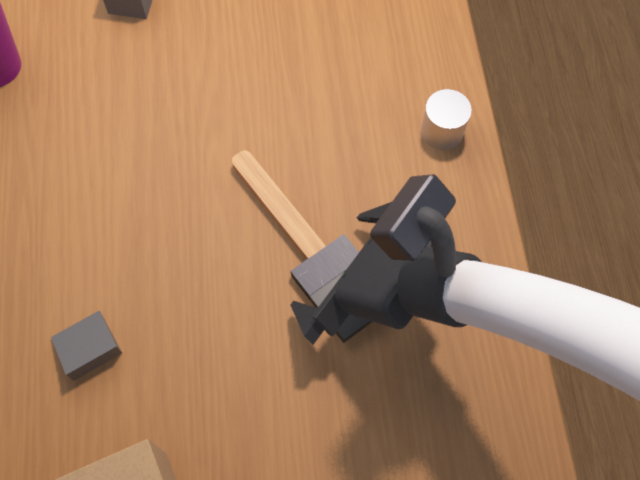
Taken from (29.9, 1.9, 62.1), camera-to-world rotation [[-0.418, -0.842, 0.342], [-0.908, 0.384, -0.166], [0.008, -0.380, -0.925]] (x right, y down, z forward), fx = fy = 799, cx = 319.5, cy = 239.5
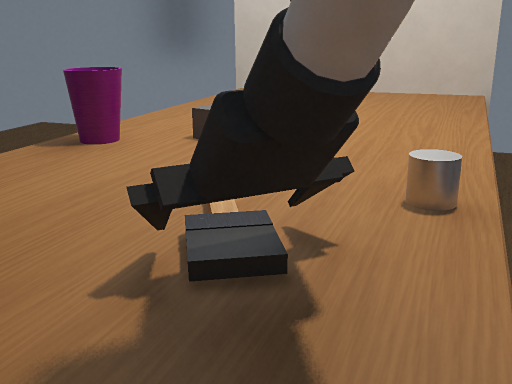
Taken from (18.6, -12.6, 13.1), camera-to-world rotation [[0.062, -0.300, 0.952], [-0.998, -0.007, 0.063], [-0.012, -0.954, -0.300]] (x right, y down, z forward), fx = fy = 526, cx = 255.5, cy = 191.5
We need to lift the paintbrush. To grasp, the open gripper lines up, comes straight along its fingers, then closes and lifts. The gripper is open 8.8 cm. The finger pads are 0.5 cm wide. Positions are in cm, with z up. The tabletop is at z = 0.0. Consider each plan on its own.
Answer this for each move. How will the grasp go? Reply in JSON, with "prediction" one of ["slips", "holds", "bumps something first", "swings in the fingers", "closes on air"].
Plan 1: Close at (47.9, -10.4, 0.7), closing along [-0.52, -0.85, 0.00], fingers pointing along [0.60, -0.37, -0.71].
{"prediction": "bumps something first"}
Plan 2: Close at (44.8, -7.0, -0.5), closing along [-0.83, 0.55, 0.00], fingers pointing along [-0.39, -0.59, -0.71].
{"prediction": "bumps something first"}
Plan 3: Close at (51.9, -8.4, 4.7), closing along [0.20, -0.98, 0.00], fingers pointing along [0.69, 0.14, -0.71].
{"prediction": "closes on air"}
